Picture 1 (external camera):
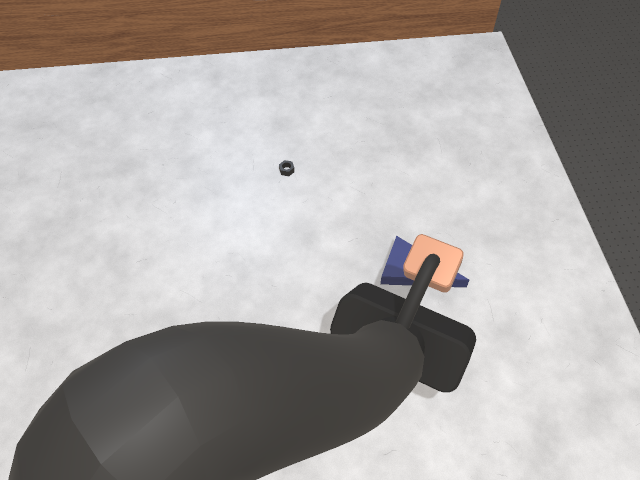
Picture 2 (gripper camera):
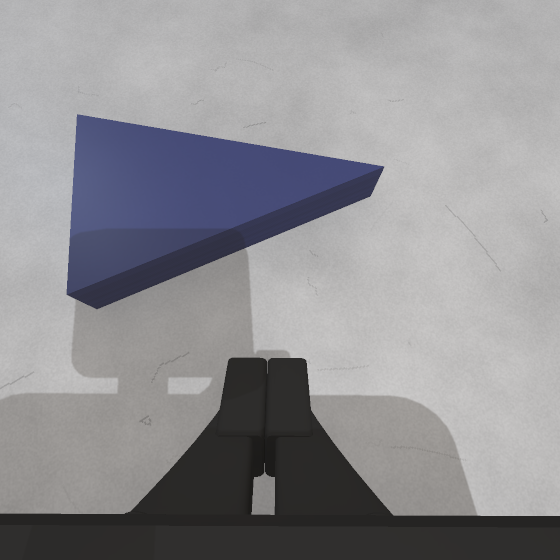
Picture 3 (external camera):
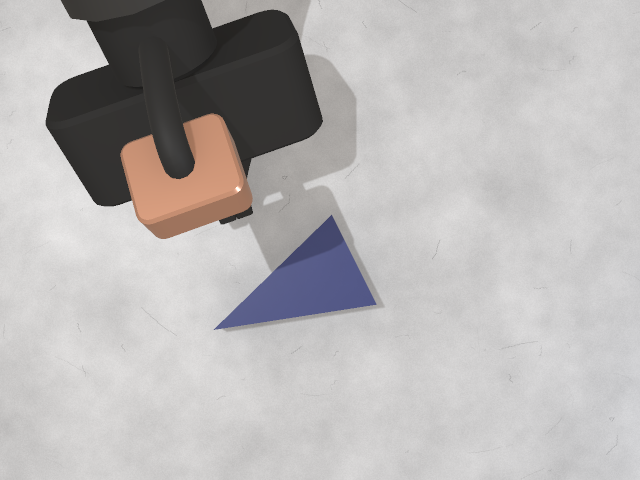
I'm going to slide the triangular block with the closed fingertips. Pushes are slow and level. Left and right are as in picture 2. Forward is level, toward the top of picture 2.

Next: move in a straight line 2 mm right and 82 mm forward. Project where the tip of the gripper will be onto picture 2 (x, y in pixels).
[274, 139]

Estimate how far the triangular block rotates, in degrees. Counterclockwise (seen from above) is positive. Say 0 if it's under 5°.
42

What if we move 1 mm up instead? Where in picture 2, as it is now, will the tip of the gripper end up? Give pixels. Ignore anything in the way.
[267, 377]

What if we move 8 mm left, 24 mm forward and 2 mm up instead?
[240, 294]
